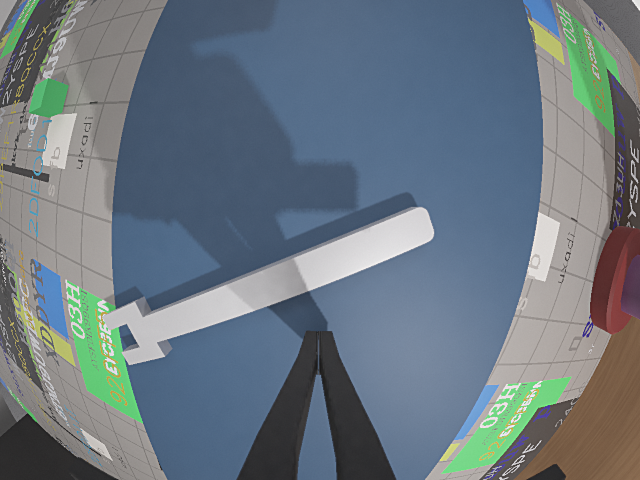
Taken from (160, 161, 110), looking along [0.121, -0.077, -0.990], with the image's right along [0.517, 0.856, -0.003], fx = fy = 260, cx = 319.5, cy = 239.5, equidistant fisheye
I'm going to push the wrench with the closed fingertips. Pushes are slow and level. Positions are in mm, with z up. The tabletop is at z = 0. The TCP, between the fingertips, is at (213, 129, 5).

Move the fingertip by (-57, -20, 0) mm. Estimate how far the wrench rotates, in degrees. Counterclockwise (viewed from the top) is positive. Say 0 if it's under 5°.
23
